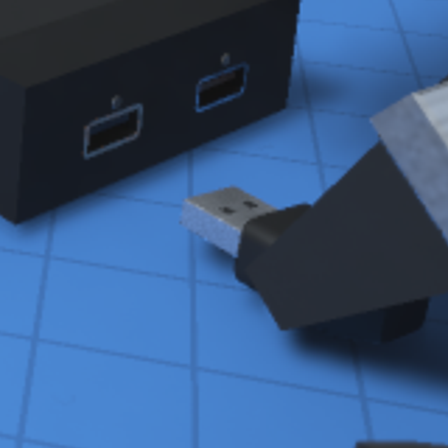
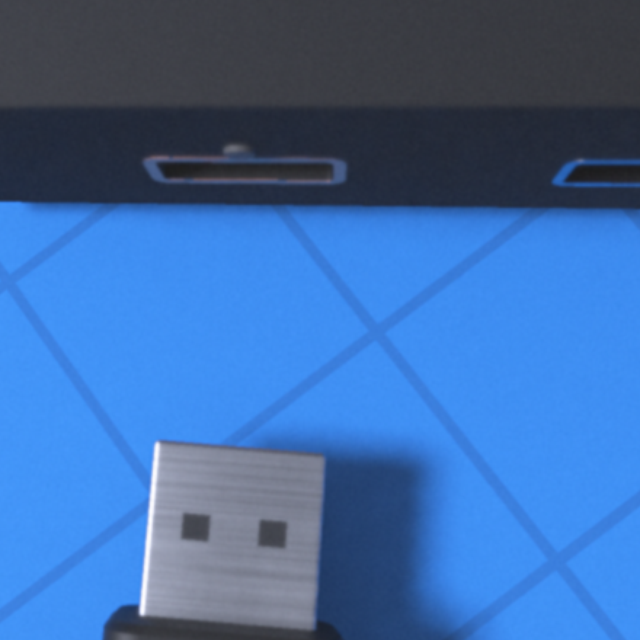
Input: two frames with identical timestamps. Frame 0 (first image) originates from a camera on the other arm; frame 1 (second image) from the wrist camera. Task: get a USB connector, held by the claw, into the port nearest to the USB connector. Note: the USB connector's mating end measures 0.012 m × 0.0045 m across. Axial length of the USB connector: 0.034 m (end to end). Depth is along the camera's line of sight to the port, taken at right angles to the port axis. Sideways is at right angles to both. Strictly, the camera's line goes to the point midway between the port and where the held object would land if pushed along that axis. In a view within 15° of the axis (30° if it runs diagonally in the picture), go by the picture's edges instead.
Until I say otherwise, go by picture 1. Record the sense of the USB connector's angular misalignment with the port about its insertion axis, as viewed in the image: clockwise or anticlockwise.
clockwise
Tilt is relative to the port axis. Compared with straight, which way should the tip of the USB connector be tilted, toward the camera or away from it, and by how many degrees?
Toward the camera, 2°
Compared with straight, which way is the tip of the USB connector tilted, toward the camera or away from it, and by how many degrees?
Away from the camera, 2°
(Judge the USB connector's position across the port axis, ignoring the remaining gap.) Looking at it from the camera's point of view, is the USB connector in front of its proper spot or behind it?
behind
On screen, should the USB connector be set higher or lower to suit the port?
higher
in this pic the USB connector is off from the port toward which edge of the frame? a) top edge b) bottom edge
b
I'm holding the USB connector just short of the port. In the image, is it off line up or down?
down
